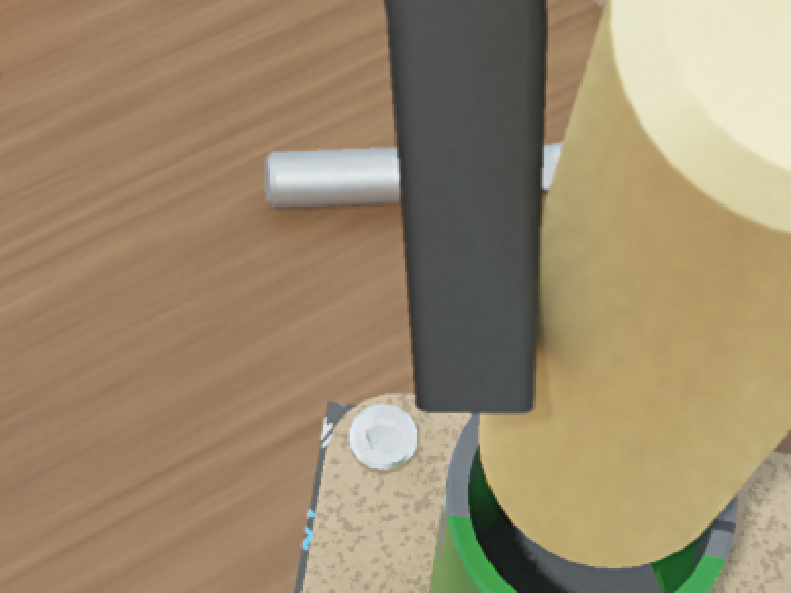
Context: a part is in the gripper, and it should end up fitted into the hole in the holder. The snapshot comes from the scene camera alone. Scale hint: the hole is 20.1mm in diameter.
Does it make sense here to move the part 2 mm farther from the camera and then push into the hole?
Not yet. Swing the part's back end 3 degrees left and 7 degrees farther from the camera, pivoting on its leading end. Then make that move, and guide it straight in.
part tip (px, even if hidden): (606, 441)
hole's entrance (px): (591, 496)
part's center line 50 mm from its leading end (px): (698, 272)
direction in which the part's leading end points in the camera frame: [-0.03, 0.35, 0.94]
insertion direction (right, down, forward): [-0.02, 0.47, 0.88]
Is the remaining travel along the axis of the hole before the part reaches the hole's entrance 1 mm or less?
no
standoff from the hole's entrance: 18 mm
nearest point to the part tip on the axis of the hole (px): (614, 422)
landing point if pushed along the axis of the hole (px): (583, 514)
